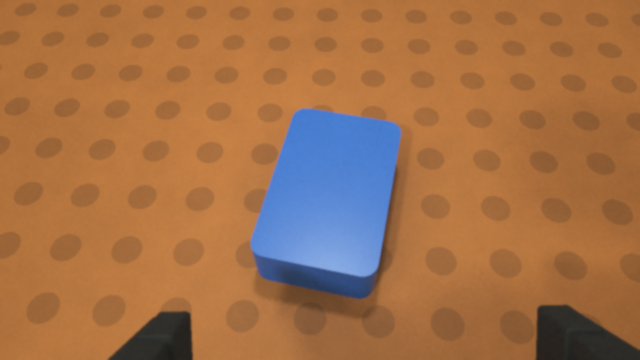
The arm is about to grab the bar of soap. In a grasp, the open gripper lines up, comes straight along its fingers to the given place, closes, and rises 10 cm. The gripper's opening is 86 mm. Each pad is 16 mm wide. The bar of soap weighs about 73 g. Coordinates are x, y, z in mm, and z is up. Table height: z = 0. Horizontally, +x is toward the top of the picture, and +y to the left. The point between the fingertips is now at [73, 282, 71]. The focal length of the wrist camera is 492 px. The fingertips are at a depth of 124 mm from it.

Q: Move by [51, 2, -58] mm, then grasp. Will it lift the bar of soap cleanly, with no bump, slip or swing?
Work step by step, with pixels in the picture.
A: Open fingertips: [239, 260] and [450, 257]
Their height above the table: 13 mm
Way in: clear.
The fingers overlap it by 15 mm from their tips.
Width at the pads: 51 mm
Once gripped, the pads press on it head-on.
Weight: about 73 g
Center of mass: [331, 197]
The pads can hold that.
Answer: Yes

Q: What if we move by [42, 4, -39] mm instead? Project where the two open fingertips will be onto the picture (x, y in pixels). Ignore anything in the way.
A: [223, 262] and [459, 257]

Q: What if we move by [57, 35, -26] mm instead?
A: [134, 206] and [372, 202]

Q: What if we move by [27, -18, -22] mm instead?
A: [276, 281] and [546, 276]

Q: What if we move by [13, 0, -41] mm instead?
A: [226, 343] and [483, 338]

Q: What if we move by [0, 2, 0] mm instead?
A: [183, 347] and [525, 342]
